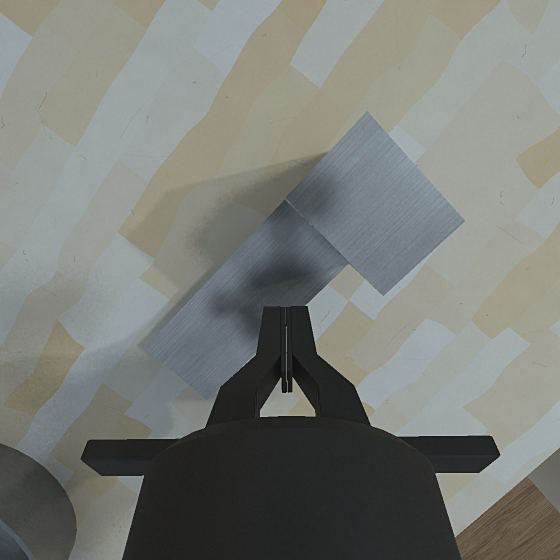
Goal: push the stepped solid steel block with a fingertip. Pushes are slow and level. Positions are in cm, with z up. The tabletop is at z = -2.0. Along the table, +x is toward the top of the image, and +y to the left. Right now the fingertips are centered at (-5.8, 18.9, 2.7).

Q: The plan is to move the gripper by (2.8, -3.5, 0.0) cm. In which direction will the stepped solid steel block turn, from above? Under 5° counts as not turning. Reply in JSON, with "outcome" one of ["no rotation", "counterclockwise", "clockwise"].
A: {"outcome": "counterclockwise"}

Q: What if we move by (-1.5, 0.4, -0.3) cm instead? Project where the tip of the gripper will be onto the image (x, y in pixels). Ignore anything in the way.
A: (276, 347)

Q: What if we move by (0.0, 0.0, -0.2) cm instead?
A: (285, 316)

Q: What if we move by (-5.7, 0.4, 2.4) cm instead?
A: (275, 474)
